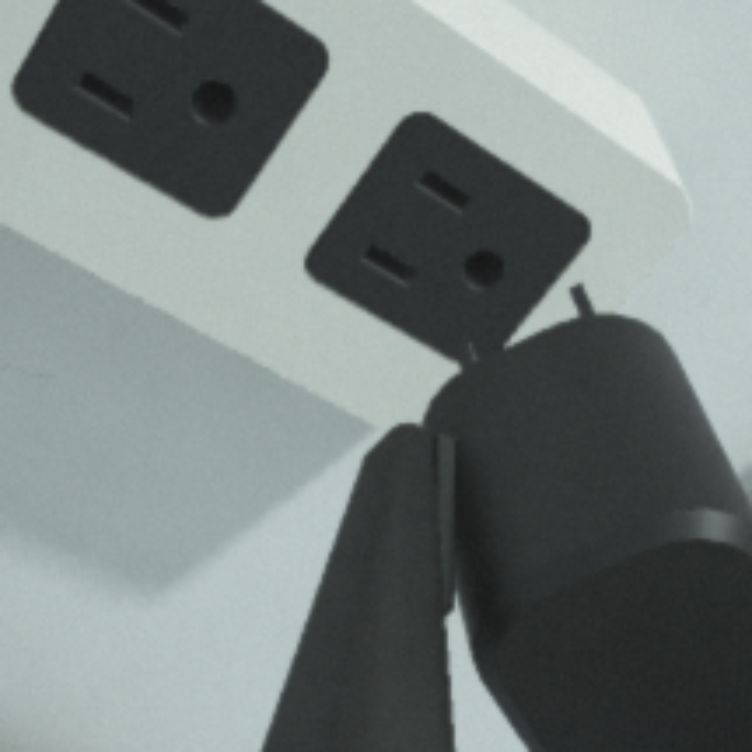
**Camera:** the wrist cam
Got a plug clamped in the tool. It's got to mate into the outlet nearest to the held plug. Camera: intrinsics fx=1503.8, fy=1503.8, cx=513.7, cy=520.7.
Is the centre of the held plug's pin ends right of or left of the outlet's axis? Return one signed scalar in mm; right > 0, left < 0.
8.2

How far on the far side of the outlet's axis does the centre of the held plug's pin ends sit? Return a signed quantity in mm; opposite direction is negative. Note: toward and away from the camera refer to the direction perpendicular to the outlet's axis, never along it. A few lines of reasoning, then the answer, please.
Tip at [546, 371], outlet at [448, 248]
Gap along the axis ≈ 49.2 mm
Pushed straight in, it lands at [497, 176]
Its miss has a component of 60.2 px toward the camera
Scale that way ≈ 7.04 px/mm
Offset = 60.2 / 7.04 = 8.6 mm
So: -8.6

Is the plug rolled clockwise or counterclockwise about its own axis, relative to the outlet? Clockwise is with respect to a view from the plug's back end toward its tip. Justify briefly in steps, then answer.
Across its tip, its midline runs from [484, 400] to [609, 341]
Matched to the outlet, that would run from [506, 420] to [588, 320]
So it's rolled about 30° clockwise
So: Clockwise

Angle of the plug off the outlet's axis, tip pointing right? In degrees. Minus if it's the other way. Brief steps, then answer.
Tip at [546, 371]
30 mm back along its center line: [617, 559]
If it were straight, that would be at [591, 547]
The difference has a component of 23.9 px right
At about 11.41 px/mm, that's 23.9 / 11.41 = 2.1 mm
Its back end leans asin(2.1 / 30) = 4° that way, so its tip points left
So: -4

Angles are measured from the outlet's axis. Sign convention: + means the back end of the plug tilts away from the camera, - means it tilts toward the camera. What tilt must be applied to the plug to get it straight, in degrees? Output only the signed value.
-4

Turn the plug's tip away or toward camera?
away

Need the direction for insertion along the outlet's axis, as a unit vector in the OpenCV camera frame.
[-0.11, -0.59, 0.80]

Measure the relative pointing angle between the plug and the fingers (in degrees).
15°

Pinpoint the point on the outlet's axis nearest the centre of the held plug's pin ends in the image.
[484, 454]
